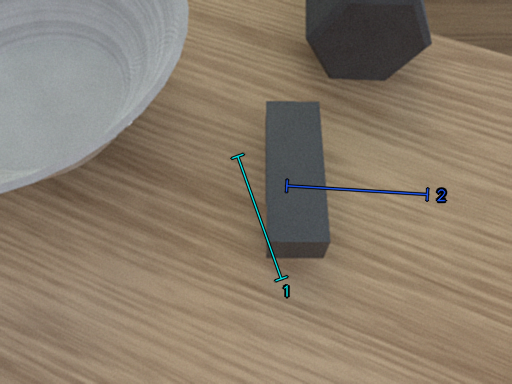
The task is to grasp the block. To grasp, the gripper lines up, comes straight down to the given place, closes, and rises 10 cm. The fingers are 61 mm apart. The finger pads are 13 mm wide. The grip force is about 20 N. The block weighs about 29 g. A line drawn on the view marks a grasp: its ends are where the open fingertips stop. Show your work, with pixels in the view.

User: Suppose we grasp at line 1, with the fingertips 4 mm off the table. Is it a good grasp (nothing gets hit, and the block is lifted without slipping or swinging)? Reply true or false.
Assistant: Open fingertips: (237, 156) and (281, 278)
Way in: clear.
The fingers overlap it by 15 mm from their tips.
They only catch its edge, so the first finger pushes it aside.
Answer: false
